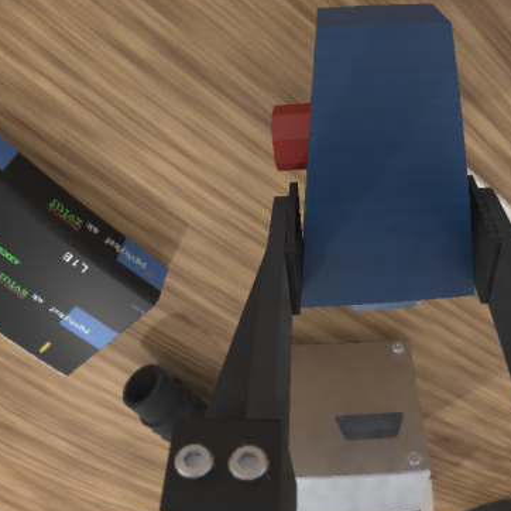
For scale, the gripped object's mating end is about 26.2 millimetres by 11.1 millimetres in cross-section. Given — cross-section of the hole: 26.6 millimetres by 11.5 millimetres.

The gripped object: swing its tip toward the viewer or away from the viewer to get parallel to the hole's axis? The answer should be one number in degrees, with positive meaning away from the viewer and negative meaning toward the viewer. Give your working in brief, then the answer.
Tip at [382, 296]
50 mm back along its center line: [382, 142]
If it were straight, that would be at [387, 145]
The difference has a component of 3.9 px away from the viewer
At about 2.06 px/mm, that's 3.9 / 2.06 = 1.9 mm
Its rear end leans asin(1.9 / 50) = 2° that way, so its tip points toward the viewer
Final answer: 2

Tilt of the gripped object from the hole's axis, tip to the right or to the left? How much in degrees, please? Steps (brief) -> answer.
Tip at [382, 296]
50 mm back along its center line: [382, 142]
If it were straight, that would be at [387, 145]
The difference has a component of 5.6 px to the left
At about 4.23 px/mm, that's 5.6 / 4.23 = 1.3 mm
Its rear end leans asin(1.3 / 50) = 1° that way, so its tip points to the right
Final answer: right, 1°

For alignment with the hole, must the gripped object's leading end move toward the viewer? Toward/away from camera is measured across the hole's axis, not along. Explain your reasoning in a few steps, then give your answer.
Tip at [382, 296], hole at [370, 426]
Gap along the axis ≈ 67.8 mm
Pushed straight in, it lands at [376, 417]
Its miss has a component of 9.0 px away from the viewer
Scale that way ≈ 2.19 px/mm
Offset = 9.0 / 2.19 = 4.1 mm
Final answer: yes

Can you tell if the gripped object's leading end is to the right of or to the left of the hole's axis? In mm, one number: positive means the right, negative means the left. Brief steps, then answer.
Tip at [382, 296], hole at [370, 426]
Gap along the axis ≈ 67.8 mm
Pushed straight in, it lands at [376, 417]
Its miss has a component of 5.6 px to the right
Scale that way ≈ 2.62 px/mm
Offset = 5.6 / 2.62 = 2.1 mm
Final answer: 2.1
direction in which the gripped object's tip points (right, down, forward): [0.05, 0.85, 0.52]
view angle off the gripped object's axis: 46°
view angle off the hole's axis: 30°
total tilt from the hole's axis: 3°
